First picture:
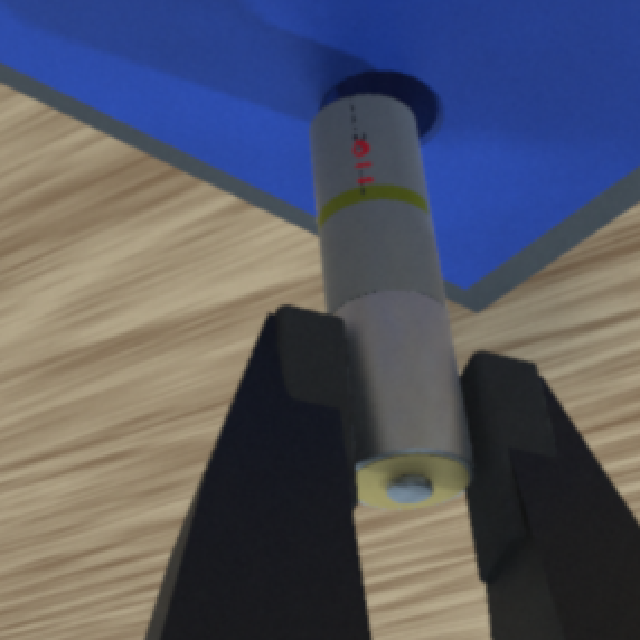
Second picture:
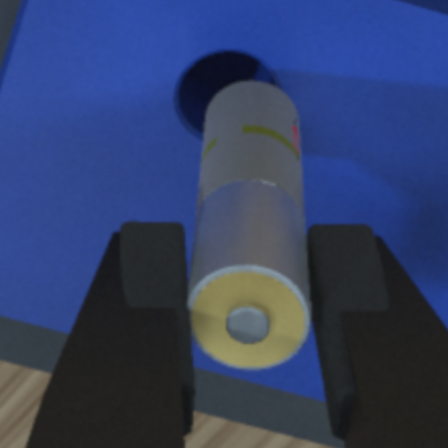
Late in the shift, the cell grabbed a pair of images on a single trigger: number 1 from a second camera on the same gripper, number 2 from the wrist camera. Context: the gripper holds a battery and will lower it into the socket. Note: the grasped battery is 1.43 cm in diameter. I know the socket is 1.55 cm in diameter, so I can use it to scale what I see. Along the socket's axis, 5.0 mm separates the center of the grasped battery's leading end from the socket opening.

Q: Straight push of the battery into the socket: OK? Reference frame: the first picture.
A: Not yet. Swing the battery's back end 6° left and 3° towards the camera, pivoting on its tip. Move the battery 0.0026 m right and 0.0026 m away from the camera. Then guide it straight in.
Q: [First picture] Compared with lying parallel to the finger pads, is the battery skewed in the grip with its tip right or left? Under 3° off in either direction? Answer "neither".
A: Left
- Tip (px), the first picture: [362, 127]
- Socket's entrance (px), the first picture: [381, 114]
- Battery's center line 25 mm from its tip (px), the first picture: [383, 286]
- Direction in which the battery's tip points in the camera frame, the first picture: [-0.03, -0.73, 0.68]
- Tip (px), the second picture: [252, 121]
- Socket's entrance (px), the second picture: [227, 98]
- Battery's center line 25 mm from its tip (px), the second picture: [250, 206]
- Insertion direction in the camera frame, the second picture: [0.03, -0.36, 0.93]
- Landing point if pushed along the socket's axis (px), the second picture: [248, 106]
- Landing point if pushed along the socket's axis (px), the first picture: [362, 101]
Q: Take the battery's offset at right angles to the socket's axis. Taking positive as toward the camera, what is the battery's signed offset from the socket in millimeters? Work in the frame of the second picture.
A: -2.3 mm
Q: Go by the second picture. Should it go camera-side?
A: Yes.
